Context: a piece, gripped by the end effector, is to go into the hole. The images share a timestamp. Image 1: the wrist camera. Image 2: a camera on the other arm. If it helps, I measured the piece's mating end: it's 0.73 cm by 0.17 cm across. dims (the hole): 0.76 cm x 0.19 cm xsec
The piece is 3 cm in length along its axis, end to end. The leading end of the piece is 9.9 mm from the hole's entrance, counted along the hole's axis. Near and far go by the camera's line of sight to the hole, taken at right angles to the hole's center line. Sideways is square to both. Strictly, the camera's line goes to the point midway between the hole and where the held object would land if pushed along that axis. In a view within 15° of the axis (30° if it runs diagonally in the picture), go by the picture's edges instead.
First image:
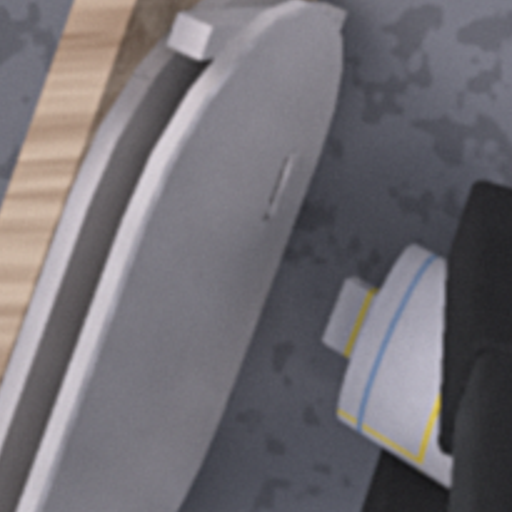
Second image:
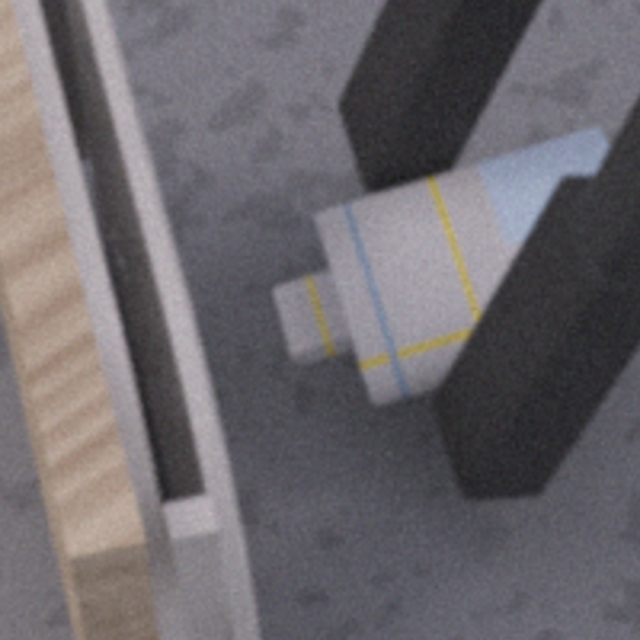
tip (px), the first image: (337, 308)
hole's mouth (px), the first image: (278, 189)
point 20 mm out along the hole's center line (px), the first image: (450, 270)
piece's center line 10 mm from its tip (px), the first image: (416, 354)
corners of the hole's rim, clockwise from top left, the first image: (287, 157), (294, 154), (270, 220), (262, 224)
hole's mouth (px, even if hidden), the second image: (139, 243)
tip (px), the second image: (283, 327)
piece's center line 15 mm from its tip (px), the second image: (457, 273)
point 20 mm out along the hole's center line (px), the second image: (373, 196)
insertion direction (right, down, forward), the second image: [-0.97, 0.21, -0.12]
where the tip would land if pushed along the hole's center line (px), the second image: (165, 351)
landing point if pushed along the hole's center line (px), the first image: (256, 268)
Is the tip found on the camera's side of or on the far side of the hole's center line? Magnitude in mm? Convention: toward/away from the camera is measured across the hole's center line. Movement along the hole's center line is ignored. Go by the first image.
far side, 5.8 mm
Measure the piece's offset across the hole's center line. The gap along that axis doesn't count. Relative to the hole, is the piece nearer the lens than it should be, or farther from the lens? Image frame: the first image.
Farther
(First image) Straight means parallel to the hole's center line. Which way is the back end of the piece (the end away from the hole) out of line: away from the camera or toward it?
Toward it
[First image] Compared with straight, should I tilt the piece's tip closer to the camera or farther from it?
Closer to the camera.
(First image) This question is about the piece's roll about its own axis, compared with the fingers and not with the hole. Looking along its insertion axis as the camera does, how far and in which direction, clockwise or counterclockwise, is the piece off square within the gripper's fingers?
It's 8° clockwise off square in the fingers.
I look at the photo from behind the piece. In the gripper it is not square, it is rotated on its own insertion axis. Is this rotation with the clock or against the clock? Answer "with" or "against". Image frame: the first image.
with
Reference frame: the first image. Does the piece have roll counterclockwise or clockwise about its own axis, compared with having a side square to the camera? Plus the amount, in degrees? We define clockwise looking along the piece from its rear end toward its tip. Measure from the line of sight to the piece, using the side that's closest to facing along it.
counterclockwise, 24°
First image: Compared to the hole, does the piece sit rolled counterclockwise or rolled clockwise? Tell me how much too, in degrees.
clockwise, 1°
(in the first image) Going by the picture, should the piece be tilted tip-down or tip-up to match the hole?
tip-down
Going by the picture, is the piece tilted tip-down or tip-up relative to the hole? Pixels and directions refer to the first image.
tip-up
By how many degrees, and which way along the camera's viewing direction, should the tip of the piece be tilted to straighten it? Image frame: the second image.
7° toward the camera
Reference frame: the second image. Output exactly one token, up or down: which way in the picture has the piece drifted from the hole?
down
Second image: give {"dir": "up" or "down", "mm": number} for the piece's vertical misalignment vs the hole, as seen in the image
{"dir": "down", "mm": 9.1}
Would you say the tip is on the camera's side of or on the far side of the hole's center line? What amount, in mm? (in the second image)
camera's side, 4.4 mm
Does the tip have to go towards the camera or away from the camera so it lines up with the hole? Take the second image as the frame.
away
